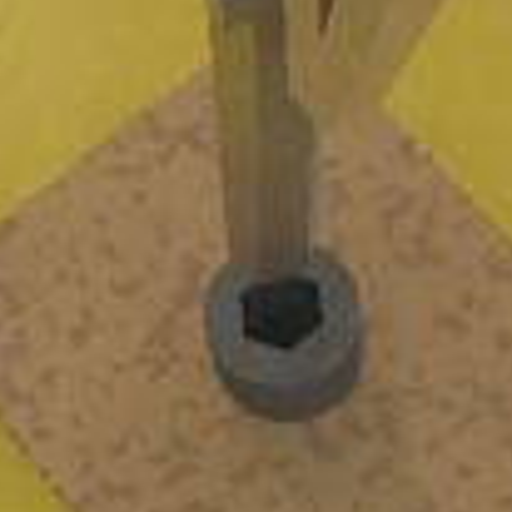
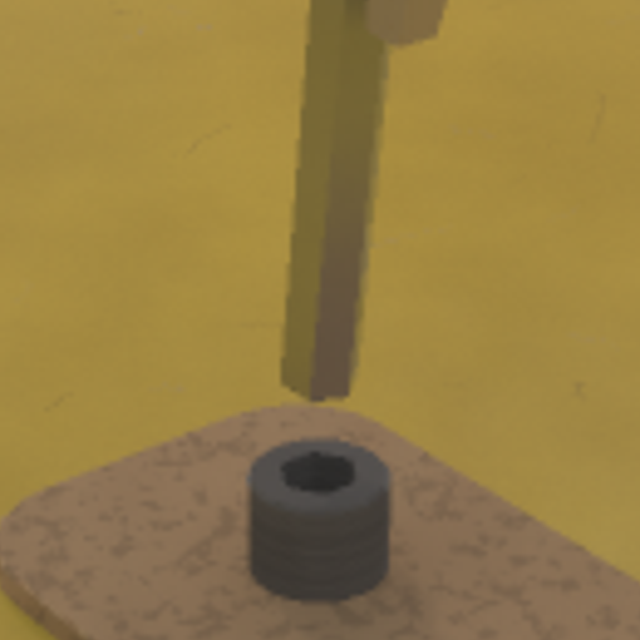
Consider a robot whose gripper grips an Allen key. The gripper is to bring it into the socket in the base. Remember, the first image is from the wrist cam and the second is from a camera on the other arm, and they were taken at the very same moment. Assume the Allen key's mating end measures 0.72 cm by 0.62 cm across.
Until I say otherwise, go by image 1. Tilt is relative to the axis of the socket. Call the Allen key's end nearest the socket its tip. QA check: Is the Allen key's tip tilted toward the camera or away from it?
The tip is tilted 5° away from the camera.
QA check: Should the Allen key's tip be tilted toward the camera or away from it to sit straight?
The tip should be tilted 5° toward the camera.
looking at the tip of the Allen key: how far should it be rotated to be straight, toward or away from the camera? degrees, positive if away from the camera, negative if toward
-5°
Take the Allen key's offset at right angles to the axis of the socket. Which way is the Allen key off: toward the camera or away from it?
Away from the camera, 2.2 mm.
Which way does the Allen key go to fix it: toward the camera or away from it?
Toward the camera, 2.2 mm.
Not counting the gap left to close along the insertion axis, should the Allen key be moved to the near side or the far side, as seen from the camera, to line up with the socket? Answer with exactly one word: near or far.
near
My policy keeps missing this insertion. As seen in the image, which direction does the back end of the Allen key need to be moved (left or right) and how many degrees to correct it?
Left, 4 degrees
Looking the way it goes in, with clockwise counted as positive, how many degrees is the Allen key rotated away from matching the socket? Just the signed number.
+22
